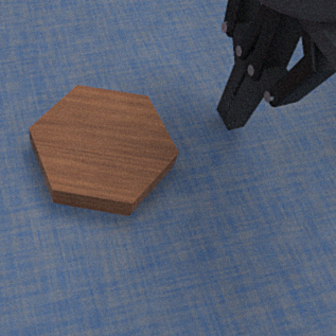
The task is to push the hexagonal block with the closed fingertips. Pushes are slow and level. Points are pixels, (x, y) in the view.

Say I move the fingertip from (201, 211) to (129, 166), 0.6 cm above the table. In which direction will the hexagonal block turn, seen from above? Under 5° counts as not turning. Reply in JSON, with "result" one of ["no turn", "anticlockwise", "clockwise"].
{"result": "no turn"}

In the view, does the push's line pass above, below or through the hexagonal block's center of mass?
Through it

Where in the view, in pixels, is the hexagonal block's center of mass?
(101, 147)

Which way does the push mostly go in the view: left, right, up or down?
left
